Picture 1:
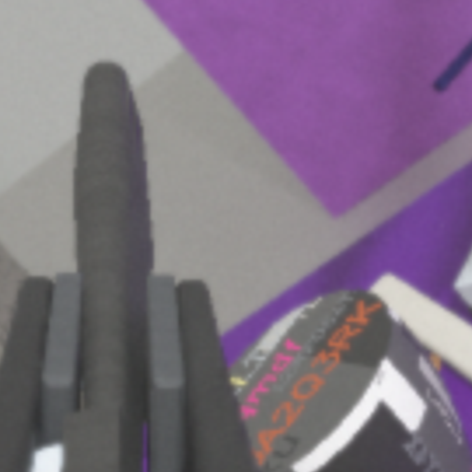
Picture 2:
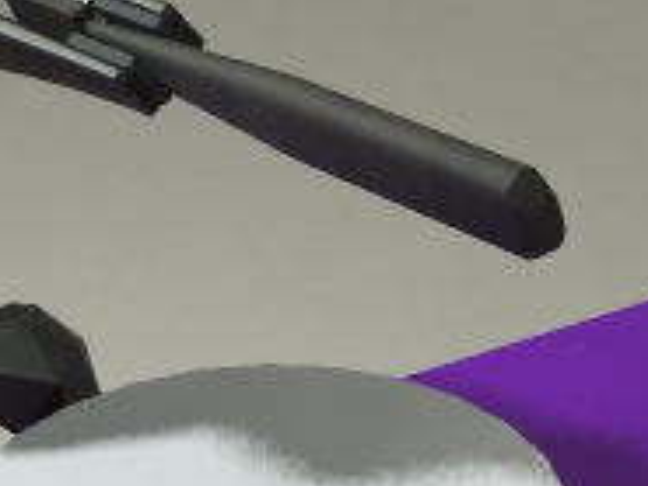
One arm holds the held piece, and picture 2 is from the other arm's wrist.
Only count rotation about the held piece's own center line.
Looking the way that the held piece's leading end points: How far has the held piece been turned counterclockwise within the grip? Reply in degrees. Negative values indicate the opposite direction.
17.4
